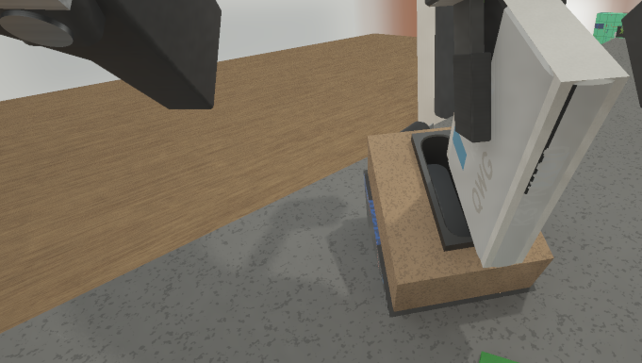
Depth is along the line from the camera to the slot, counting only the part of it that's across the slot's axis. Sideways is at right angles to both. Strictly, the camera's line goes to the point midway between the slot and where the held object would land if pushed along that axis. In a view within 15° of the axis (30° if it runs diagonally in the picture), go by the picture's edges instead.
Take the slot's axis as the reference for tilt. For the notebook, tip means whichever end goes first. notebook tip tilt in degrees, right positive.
2
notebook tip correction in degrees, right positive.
-2
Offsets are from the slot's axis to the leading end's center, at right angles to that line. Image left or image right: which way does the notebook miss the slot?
Image right
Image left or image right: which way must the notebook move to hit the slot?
Image left
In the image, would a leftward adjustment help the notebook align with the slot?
Yes
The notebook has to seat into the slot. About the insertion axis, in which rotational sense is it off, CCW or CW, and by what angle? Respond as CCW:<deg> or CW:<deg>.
CW:3
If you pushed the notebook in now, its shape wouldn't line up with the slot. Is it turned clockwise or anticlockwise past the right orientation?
It's turned clockwise past it.
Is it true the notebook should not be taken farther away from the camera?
No
